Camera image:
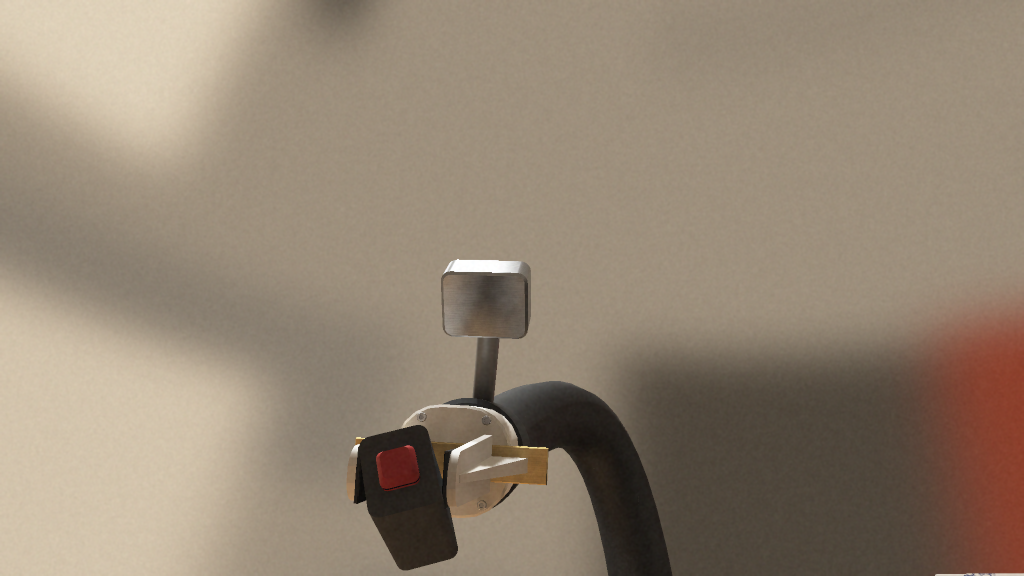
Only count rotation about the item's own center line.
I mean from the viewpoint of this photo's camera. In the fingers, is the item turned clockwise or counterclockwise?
counterclockwise
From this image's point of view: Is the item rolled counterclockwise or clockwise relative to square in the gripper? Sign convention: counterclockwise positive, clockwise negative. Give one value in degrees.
19
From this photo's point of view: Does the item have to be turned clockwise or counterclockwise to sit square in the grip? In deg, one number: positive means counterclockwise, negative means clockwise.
-19
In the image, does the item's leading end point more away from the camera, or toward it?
toward
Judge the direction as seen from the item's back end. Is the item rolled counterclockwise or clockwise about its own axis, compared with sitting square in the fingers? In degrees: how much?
19° clockwise
